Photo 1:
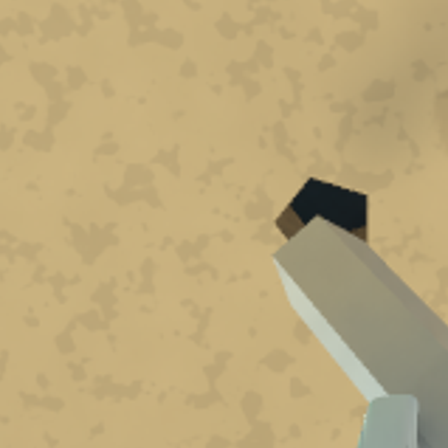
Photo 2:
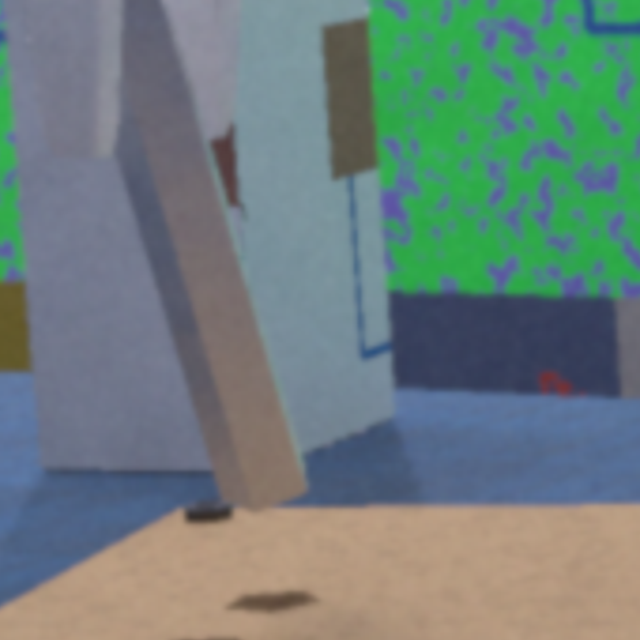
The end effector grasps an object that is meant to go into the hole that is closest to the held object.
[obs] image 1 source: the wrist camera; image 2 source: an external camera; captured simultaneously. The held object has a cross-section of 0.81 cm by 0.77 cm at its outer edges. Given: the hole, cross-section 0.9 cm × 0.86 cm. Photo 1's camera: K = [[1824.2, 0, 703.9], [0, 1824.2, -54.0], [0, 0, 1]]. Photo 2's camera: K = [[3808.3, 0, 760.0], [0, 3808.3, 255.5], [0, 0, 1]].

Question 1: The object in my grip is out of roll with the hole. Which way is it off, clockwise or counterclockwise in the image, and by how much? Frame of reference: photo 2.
Clockwise, by 17°.
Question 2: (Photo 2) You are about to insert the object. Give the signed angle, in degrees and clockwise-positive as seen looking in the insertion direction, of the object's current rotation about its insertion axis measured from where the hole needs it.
+17°
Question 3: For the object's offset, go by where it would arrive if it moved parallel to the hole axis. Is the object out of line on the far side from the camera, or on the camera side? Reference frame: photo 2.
On the camera side, 1 mm.
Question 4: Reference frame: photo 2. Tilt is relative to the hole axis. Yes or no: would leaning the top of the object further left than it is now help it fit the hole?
no
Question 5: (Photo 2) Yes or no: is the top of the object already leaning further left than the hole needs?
yes
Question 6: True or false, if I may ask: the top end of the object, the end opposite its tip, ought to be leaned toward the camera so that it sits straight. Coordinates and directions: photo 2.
False
